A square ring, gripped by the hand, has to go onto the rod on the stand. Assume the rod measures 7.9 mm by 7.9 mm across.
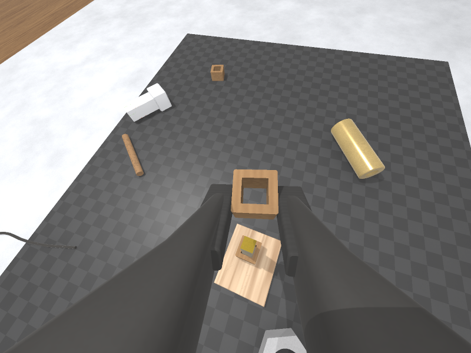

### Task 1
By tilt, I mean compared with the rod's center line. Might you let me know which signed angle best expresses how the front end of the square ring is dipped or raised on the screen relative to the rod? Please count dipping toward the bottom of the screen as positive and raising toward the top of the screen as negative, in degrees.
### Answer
-5°

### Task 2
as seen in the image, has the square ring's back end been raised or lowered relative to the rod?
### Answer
it's been lowered.

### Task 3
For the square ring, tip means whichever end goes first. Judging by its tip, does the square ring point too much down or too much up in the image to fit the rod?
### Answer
up

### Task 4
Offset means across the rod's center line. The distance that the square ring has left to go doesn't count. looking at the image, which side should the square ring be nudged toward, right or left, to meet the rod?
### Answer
left

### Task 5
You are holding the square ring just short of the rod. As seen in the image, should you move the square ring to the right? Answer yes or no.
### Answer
No

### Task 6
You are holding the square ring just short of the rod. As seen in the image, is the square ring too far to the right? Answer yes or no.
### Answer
Yes

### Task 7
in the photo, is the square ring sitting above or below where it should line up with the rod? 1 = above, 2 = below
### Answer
1

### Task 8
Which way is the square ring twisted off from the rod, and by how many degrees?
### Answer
Counterclockwise, 18°

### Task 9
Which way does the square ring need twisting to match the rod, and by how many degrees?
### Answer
Clockwise, 18°
